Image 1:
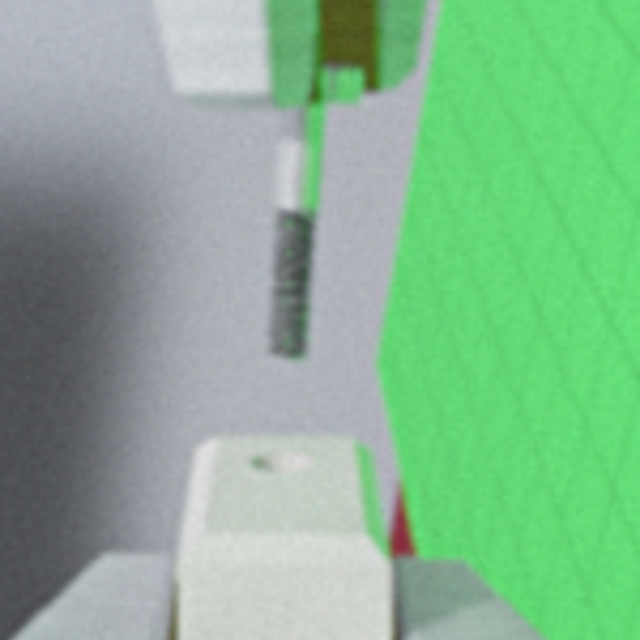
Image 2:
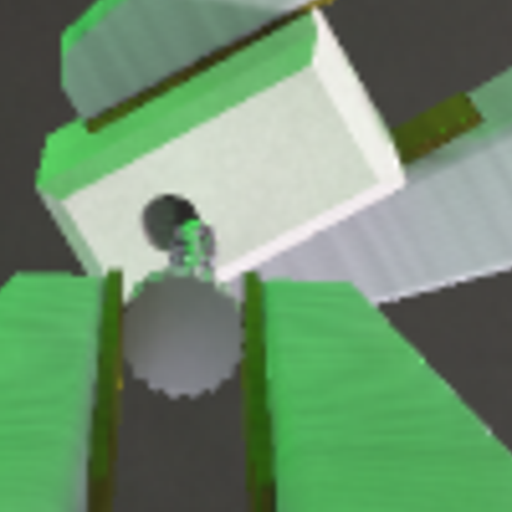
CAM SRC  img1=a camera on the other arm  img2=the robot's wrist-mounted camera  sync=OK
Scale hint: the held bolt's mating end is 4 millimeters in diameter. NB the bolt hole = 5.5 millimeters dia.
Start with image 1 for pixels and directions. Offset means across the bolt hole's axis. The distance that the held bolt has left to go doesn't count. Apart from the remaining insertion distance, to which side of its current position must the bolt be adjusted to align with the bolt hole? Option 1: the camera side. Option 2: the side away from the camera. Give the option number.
2

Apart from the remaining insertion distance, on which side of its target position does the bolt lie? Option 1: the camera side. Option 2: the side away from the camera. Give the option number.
1

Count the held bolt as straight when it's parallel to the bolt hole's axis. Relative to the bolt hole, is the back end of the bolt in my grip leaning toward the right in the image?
Yes

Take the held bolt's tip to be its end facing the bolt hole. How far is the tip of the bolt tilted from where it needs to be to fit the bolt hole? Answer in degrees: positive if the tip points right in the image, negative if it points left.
-4°

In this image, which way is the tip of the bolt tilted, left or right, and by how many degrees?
Left, 4 degrees
